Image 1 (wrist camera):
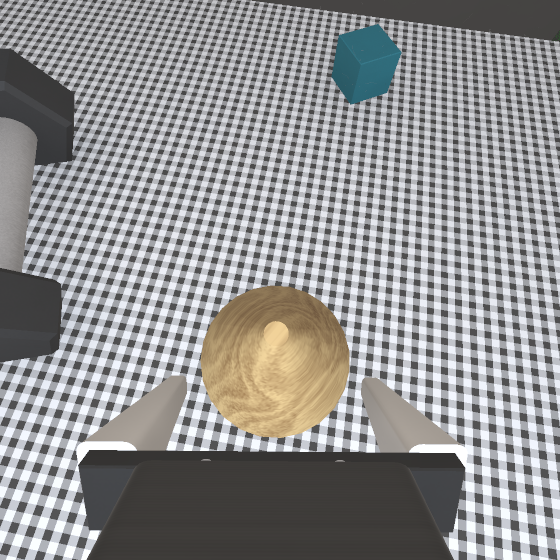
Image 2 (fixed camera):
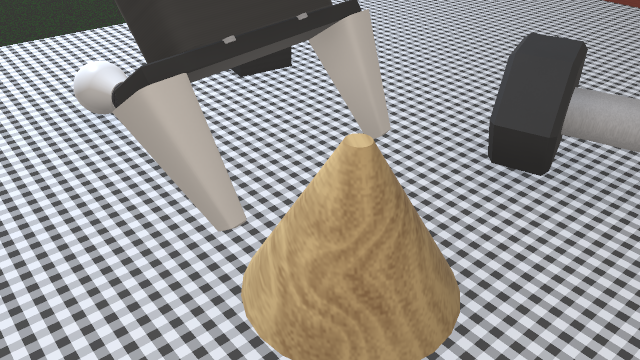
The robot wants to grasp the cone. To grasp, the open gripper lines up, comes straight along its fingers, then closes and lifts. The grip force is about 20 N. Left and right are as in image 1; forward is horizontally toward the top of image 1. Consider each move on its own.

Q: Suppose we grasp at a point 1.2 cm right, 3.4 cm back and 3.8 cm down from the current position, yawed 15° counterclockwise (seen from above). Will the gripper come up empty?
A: Yes

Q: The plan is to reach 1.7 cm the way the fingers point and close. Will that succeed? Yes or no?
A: No

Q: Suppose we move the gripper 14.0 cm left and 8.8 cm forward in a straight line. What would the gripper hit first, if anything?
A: The cone
